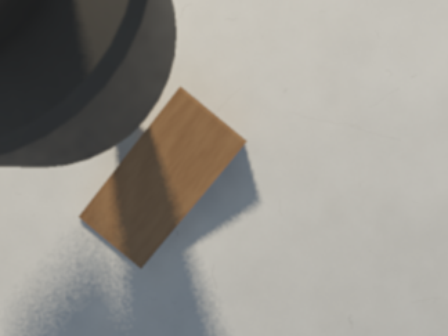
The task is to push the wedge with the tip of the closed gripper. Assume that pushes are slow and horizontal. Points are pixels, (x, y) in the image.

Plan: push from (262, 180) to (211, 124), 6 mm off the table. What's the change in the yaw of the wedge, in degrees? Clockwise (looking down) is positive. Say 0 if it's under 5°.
-27
